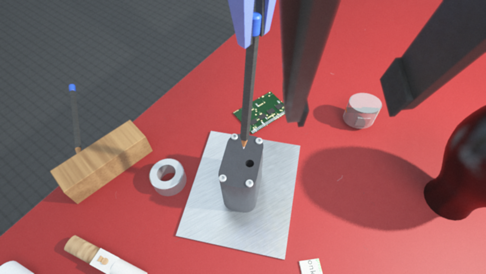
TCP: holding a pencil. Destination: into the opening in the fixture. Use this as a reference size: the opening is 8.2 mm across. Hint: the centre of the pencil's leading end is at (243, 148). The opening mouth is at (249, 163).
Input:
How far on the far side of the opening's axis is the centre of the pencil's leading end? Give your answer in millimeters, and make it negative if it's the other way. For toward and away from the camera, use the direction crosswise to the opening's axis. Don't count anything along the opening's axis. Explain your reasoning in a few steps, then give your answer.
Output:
Lower end at (243, 148), opening at (249, 163)
Gap along the axis ≈ 16.7 mm
Pushed straight in, it lands at (243, 158)
Its miss has a component of 5.6 px further from the camera
Scale that way ≈ 0.93 px/mm
Offset = 5.6 / 0.93 = 6.0 mm
Answer: 6.0
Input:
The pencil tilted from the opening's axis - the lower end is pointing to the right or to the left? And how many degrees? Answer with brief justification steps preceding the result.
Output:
Lower end at (243, 148)
50 mm back along its center line: (246, 108)
If it were straight, that would be at (241, 113)
The difference has a component of 5.1 px to the right
At about 1.31 px/mm, that's 5.1 / 1.31 = 3.9 mm
Its tail end leans asin(3.9 / 50) = 4° that way, so its lower end points to the left
Answer: left, 4 deg
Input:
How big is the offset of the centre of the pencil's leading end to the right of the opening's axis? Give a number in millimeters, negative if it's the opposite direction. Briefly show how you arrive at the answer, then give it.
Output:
Lower end at (243, 148), opening at (249, 163)
Gap along the axis ≈ 16.7 mm
Pushed straight in, it lands at (243, 158)
Its miss has a component of 5.5 px to the left
Scale that way ≈ 1.07 px/mm
Offset = 5.5 / 1.07 = 5.1 mm
Answer: -5.1
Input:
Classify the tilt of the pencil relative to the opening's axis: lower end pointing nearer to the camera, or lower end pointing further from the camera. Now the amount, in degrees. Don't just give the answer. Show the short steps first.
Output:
If it were straight, the pencil would be seen about 32° from end-on
It's seen about 38° from end-on
Its tail end leans 38 - 32 = 6° further from the camera, so its lower end points nearer to the camera
Answer: nearer, 6 deg
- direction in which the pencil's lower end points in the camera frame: [-0.05, 0.64, 0.77]
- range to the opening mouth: 28.8 cm
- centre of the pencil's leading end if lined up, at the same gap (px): (249, 154)
